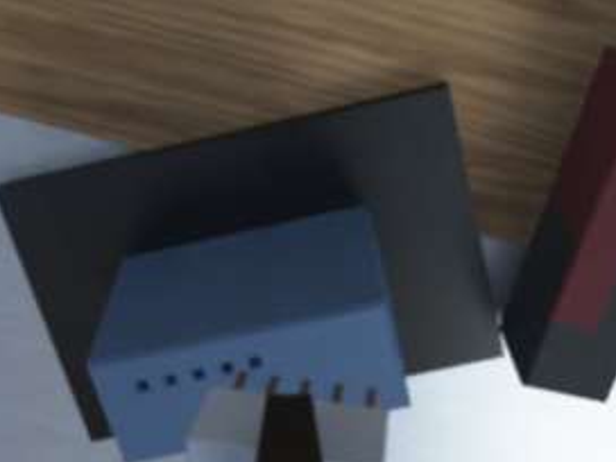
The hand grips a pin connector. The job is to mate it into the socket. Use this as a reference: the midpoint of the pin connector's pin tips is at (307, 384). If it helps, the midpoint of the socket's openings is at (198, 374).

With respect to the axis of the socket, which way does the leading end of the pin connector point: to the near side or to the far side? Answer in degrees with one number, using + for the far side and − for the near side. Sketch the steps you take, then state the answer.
If it were straight, the pin connector would be seen about 41° from end-on
It's seen about 35° from end-on
Its back end leans 41 - 35 = 6° to the near side, so its leading end points to the far side
So: 6

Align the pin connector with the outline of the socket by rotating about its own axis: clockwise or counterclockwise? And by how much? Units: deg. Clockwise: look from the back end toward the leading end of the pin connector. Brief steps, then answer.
Across its leading end, its midline runs from (239, 375) to (377, 393)
Matched to the socket, that would run from (241, 391) to (375, 377)
So it's rolled about 14° clockwise
So: 14 degrees counterclockwise

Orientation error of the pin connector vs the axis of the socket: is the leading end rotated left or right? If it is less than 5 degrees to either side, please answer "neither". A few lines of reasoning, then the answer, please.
Leading end at (307, 384)
10 mm back along its center line: (295, 425)
If it were straight, that would be at (308, 434)
The difference has a component of 13.7 px left
At about 6.92 px/mm, that's 13.7 / 6.92 = 2.0 mm
Its back end leans asin(2.0 / 10) = 12° that way, so its leading end points right
So: Right

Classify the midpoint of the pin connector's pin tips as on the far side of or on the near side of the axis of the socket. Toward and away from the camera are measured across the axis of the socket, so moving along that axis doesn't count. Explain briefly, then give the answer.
Leading end at (307, 384), socket at (198, 374)
Gap along the axis ≈ 11.5 mm
Pushed straight in, it lands at (305, 335)
Its miss has a component of 45.3 px to the near side
Scale that way ≈ 4.9 px/mm
Offset = 45.3 / 4.9 = 9.2 mm
So: Near side

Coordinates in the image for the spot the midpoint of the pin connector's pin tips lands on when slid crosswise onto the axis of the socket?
(190, 426)
